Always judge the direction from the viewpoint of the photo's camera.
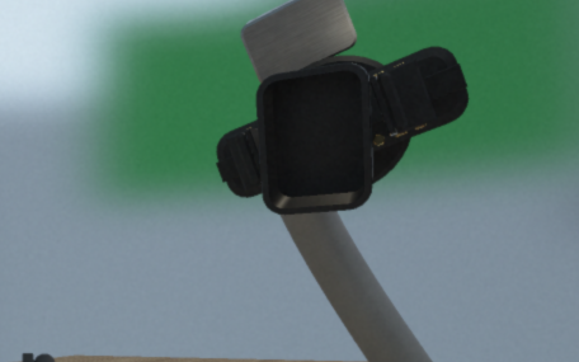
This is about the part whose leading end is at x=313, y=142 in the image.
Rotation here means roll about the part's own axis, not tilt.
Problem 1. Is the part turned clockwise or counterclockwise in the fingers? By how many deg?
16° clockwise

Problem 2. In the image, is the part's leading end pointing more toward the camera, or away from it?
toward
